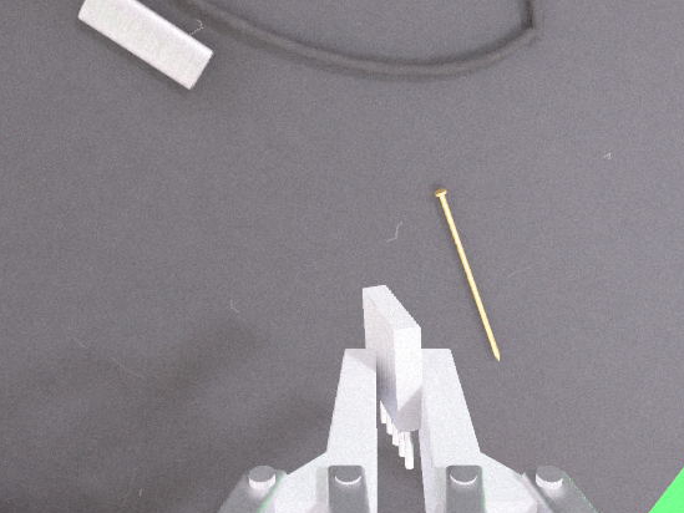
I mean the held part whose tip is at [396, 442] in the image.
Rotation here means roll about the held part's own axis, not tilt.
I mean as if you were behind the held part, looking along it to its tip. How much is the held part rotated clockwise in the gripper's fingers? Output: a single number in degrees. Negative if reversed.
-16
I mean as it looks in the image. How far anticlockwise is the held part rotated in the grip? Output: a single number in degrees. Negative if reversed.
16
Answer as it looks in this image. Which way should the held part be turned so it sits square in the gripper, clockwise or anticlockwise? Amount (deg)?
Clockwise, 16°
